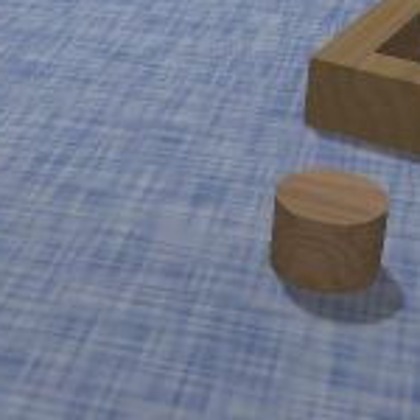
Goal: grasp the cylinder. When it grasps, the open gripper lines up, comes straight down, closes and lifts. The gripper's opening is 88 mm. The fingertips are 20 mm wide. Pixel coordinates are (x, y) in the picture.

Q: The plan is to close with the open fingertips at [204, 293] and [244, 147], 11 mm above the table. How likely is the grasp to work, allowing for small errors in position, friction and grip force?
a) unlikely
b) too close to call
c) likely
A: a
